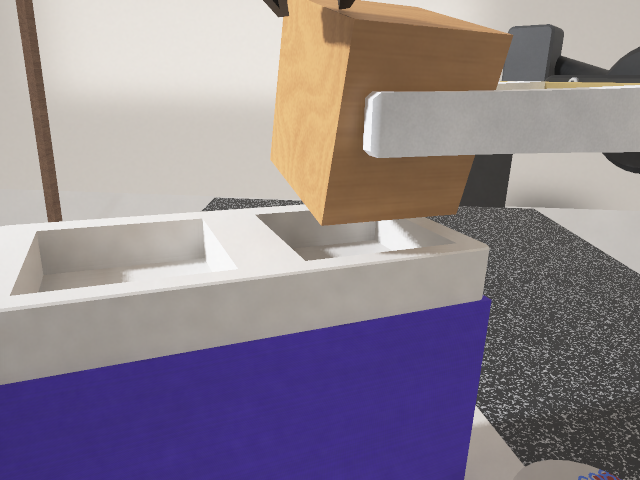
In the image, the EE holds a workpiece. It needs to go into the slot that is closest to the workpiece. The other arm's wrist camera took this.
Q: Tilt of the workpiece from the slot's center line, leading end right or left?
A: Left
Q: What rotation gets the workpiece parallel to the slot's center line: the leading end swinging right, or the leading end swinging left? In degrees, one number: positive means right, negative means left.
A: 7
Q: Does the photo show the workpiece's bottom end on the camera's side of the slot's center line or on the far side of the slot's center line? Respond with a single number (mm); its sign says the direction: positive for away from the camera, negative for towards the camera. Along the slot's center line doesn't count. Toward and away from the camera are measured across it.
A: 1
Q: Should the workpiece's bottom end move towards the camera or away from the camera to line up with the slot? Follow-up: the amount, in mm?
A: Towards, 1 mm
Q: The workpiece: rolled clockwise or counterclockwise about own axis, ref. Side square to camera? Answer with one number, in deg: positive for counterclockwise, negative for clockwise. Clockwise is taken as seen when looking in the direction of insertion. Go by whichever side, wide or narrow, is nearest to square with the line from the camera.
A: 31
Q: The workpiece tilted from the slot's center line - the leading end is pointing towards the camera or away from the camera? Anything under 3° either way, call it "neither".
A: Away
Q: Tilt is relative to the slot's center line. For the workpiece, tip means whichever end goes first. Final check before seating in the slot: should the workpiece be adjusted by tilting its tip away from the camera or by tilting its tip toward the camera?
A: It should be adjusted by tilting its tip 13° toward the camera.
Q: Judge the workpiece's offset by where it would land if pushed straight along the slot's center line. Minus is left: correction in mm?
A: -3 mm
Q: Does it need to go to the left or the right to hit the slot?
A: left
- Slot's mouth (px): [348, 227]
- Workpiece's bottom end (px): [358, 185]
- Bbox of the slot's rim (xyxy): [254, 205, 456, 261]
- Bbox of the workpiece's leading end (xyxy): [270, 156, 456, 226]
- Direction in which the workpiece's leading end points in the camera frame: [-0.14, 0.85, 0.51]
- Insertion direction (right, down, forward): [-0.03, 0.95, 0.31]
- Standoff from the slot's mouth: 15 mm
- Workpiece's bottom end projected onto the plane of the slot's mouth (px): [355, 227]
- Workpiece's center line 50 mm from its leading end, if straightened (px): [366, 33]
